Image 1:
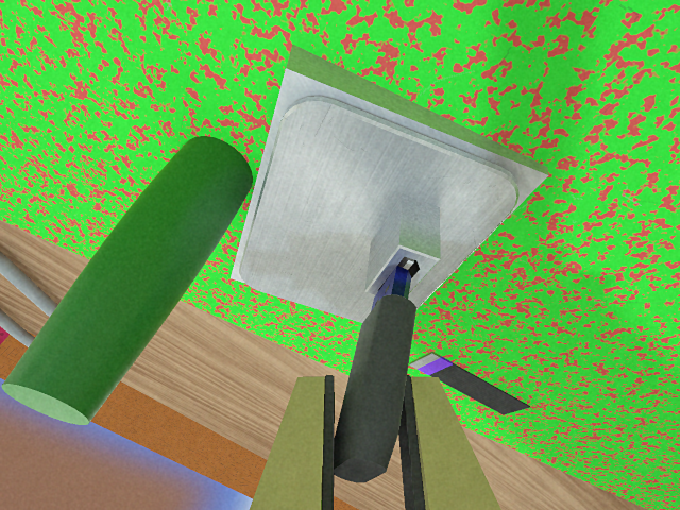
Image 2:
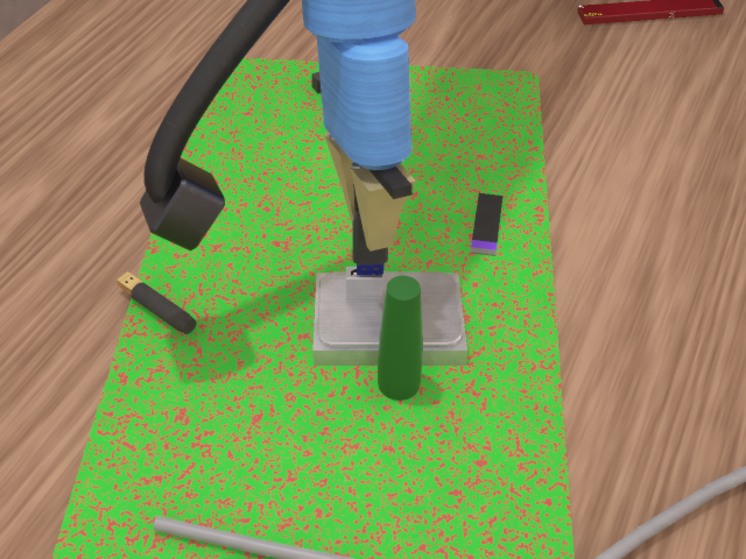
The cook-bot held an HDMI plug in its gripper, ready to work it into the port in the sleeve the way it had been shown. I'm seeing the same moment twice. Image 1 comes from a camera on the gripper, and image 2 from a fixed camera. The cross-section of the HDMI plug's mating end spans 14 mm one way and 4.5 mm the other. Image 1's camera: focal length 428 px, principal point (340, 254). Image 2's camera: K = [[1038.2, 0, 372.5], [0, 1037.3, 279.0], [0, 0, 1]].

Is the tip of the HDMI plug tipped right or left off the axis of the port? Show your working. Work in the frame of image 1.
Tip at (393, 284)
30 mm back along its center line: (369, 408)
If it were straight, that would be at (385, 412)
The difference has a component of 15.4 px left
At about 5.35 px/mm, that's 15.4 / 5.35 = 2.9 mm
Its back end leans asin(2.9 / 30) = 6° that way, so its tip points right
Final answer: right

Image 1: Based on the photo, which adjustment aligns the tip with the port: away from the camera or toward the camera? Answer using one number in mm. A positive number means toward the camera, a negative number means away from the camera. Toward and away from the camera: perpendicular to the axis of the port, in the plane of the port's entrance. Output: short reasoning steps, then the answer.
Image 1: tip at (393, 284), port at (400, 277)
Image 2: tip at (369, 271), port at (364, 272)
Let g be the gap along the axis, d the offset away from image 1's camera, and s the offset to the right in image 1
s ≈ -1.3 mm
In image 1 it looks 1.8 mm out along the axis: 0.79 g + 0.61 d + 0.01 s = 1.8
In image 2 it looks 2.8 mm across the axis (right is positive): 0.92 d - 0.4 s = 2.8
Solving: g = 0.4 mm, d = 2.5 mm
Final answer: 2.5

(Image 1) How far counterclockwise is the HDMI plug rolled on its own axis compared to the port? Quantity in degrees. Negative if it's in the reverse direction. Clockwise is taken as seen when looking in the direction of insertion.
2

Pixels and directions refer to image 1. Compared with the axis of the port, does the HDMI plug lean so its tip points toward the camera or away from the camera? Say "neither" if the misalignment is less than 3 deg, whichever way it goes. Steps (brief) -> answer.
Tip at (393, 284)
30 mm back along its center line: (369, 408)
If it were straight, that would be at (385, 412)
The difference has a component of 2.2 px toward the camera
At about 1.97 px/mm, that's 2.2 / 1.97 = 1.1 mm
Its back end leans asin(1.1 / 30) = 2° that way, so its tip points away from the camera
Final answer: neither

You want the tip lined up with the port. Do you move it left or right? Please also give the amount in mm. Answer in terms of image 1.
1.3 mm right

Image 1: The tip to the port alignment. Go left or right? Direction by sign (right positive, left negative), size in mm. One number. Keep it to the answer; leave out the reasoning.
1.3
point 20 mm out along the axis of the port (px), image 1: (395, 357)
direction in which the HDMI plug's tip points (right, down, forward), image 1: [0.23, -0.73, 0.65]
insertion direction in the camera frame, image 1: [0.14, -0.76, 0.64]
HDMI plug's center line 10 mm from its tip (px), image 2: (370, 258)
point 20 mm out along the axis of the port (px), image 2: (364, 241)
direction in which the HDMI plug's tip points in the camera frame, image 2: [-0.01, 0.69, 0.72]
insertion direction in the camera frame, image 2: [-0.01, 0.76, 0.65]
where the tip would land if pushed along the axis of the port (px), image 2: (369, 272)
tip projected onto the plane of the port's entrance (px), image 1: (394, 283)
